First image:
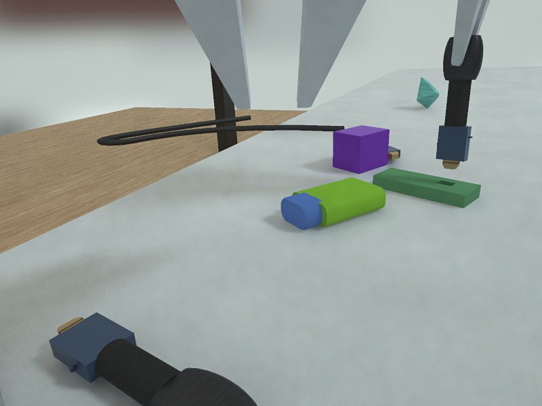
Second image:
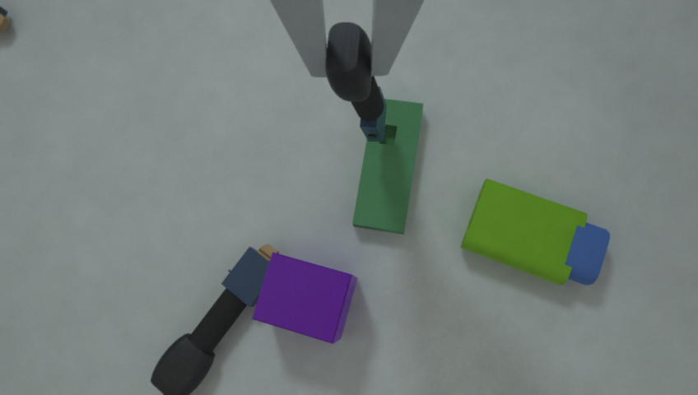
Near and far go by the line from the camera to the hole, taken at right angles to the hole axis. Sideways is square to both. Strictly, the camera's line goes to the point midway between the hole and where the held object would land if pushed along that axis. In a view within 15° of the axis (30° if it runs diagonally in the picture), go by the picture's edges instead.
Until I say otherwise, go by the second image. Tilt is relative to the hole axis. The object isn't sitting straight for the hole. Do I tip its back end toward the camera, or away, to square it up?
Away
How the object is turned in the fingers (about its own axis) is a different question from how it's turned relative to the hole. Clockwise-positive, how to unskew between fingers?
-7.2°
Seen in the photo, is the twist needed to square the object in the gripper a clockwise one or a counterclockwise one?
It's a counterclockwise twist.
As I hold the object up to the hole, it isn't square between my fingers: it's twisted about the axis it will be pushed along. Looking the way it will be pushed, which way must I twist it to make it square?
Counterclockwise
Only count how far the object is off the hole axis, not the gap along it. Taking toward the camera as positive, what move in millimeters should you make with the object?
1 mm
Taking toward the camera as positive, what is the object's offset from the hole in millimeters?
-1 mm
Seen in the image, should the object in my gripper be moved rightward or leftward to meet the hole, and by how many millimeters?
Rightward, 4 mm
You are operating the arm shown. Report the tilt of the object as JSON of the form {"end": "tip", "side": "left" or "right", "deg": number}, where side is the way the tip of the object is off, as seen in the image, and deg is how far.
{"end": "tip", "side": "right", "deg": 6.2}
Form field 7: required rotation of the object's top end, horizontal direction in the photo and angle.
Right, 6.2°
